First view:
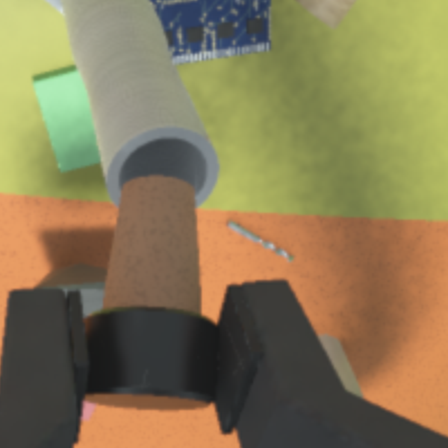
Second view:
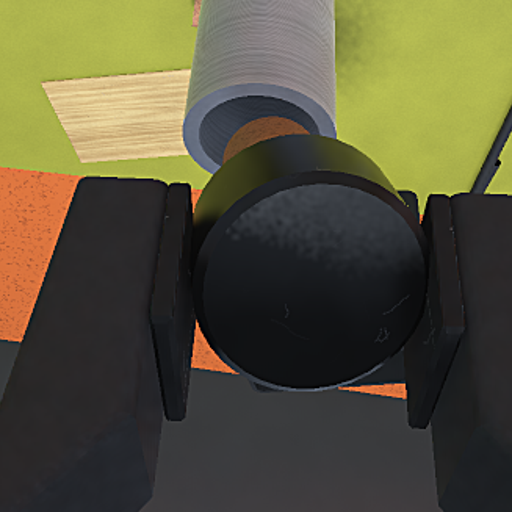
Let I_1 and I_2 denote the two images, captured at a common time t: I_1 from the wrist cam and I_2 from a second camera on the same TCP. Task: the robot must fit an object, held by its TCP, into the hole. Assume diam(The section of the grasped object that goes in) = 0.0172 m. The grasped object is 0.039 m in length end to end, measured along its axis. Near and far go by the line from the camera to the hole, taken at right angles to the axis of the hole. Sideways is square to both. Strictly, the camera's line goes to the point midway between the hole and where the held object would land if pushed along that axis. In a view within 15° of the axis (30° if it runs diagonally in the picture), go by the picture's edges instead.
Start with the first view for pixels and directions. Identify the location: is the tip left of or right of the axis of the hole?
left

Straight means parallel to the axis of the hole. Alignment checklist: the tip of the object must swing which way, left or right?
left

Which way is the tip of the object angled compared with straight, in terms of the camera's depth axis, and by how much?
Toward the camera, 27°

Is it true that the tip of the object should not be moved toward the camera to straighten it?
Yes

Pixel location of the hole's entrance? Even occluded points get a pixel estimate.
(163, 176)

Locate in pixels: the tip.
(158, 191)

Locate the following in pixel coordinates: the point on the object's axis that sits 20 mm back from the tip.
(152, 294)

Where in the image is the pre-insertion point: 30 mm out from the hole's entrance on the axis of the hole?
(197, 282)

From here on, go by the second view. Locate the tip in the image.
(271, 163)

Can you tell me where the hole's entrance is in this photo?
(259, 138)

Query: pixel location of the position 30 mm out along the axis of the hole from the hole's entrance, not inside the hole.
(247, 321)

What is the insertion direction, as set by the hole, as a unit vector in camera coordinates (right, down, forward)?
[0.00, -0.74, 0.67]

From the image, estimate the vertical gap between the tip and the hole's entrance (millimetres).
4.7

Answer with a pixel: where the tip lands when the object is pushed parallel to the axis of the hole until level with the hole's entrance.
(272, 138)

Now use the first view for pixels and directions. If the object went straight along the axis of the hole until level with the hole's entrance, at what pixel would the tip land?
(153, 177)
